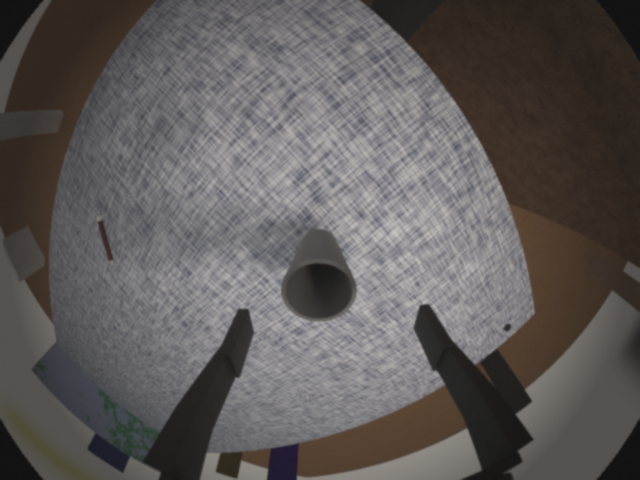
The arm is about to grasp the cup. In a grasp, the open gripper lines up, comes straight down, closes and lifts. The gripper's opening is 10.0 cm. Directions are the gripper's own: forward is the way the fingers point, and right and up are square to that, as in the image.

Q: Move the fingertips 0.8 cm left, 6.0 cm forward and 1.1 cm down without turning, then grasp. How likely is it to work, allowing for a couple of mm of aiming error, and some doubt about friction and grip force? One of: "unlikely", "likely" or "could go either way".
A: likely
